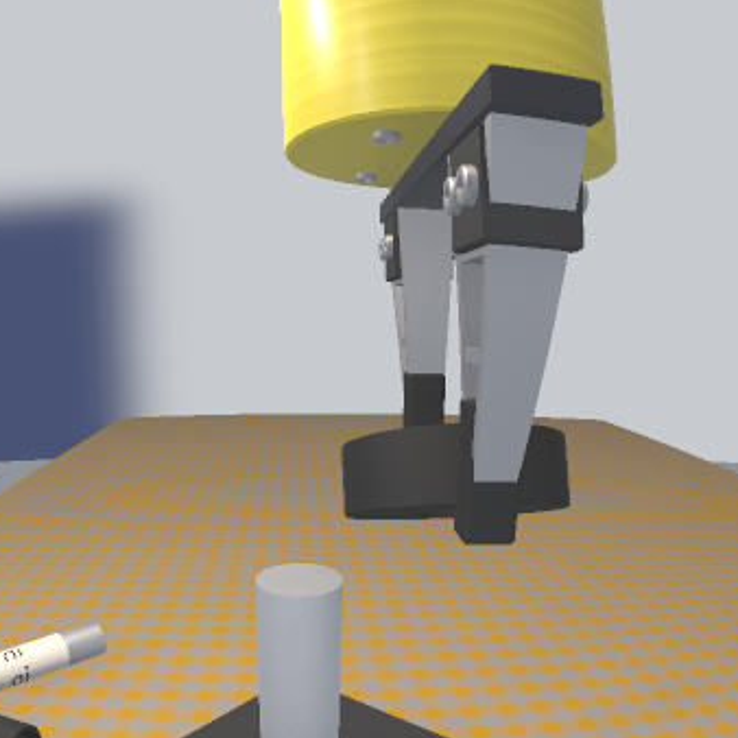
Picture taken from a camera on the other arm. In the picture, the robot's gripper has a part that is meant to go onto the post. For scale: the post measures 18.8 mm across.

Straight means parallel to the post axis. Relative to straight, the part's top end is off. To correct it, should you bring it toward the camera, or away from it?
toward

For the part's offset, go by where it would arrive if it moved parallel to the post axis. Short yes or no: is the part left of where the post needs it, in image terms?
No

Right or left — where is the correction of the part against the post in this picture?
Left

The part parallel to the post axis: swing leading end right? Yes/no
No

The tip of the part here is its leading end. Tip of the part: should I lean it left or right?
Left.
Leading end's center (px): (457, 512)
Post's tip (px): (299, 579)
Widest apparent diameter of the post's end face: 88 px
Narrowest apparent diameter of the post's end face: 33 px
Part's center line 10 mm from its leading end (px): (454, 465)
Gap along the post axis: 14.7 mm
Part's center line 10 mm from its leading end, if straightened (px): (460, 466)
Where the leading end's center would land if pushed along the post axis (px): (452, 577)
